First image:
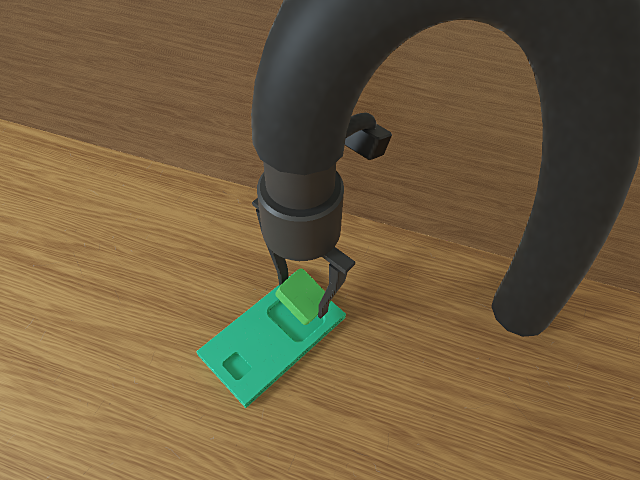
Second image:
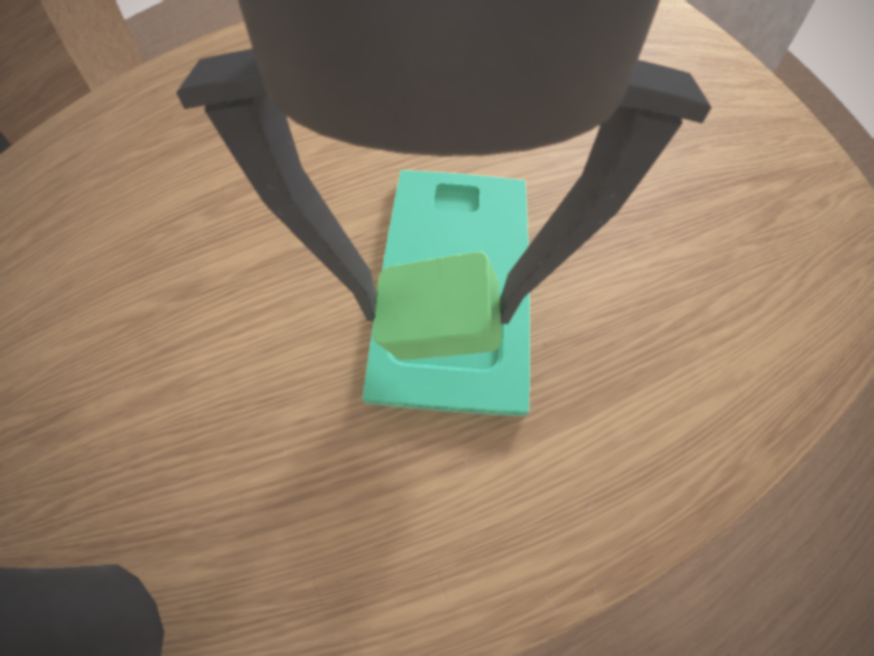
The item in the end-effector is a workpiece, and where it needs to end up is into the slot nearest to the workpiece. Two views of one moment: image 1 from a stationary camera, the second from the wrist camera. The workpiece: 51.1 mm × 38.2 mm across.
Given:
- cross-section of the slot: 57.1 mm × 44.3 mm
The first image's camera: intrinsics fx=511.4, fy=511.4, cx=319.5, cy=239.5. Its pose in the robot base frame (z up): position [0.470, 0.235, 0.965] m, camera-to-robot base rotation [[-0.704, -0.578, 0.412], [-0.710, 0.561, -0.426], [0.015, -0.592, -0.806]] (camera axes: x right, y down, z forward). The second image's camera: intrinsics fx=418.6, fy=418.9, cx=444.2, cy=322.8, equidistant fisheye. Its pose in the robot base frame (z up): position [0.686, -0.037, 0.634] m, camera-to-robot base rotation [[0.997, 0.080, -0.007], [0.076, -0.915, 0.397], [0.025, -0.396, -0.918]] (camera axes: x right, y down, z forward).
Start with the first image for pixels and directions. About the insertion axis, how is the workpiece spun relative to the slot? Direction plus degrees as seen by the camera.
CCW 3.5°
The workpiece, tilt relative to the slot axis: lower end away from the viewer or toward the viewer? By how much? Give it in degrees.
14.9° away
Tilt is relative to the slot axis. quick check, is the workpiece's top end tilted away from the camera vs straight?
no
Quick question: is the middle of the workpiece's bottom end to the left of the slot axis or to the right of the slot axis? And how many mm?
6.4 mm right
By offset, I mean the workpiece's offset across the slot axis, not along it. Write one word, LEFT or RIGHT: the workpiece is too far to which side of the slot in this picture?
RIGHT
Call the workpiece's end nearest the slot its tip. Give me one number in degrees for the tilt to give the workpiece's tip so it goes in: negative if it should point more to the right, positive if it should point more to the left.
-13.5°
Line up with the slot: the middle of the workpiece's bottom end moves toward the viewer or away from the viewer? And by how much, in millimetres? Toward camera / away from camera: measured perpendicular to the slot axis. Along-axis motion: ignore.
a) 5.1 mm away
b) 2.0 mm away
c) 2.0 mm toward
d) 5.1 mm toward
d
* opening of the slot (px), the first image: x=295, y=315
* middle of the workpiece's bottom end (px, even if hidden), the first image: x=300, y=299
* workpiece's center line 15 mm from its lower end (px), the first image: x=304, y=295
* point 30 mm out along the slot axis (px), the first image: x=295, y=302
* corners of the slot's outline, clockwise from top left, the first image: x=265, y=311, x=293, y=288, x=326, y=319, x=298, y=343
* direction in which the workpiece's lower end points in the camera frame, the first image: [-0.26, 0.37, 0.89]
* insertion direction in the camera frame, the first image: [-0.01, 0.59, 0.81]
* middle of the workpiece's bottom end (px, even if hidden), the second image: x=446, y=317
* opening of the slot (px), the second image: x=446, y=325
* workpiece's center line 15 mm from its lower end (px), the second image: x=435, y=303
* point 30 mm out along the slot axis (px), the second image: x=448, y=300
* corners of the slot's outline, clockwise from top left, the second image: x=398, y=284, x=500, y=293, x=498, y=369, x=388, y=360
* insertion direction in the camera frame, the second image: [-0.02, 0.40, 0.92]
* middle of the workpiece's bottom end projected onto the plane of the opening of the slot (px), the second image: x=444, y=339
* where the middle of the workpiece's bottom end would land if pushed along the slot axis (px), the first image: x=301, y=311
